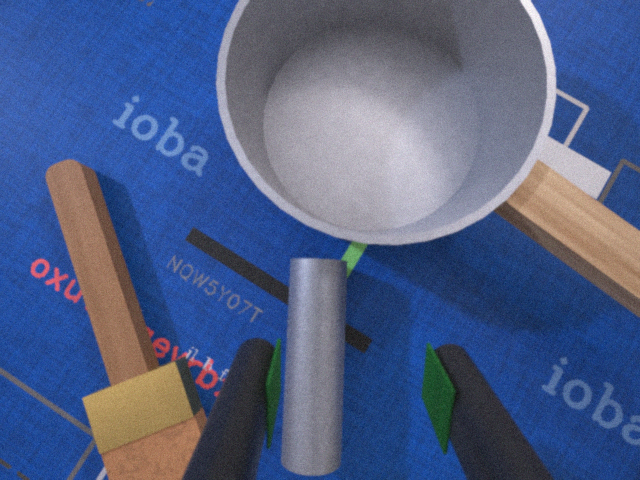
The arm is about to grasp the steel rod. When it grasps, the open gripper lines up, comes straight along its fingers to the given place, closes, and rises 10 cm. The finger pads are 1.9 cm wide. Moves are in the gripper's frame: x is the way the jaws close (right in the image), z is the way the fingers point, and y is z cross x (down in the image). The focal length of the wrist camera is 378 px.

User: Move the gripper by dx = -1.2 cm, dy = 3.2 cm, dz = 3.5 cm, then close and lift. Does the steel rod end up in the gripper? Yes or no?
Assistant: No
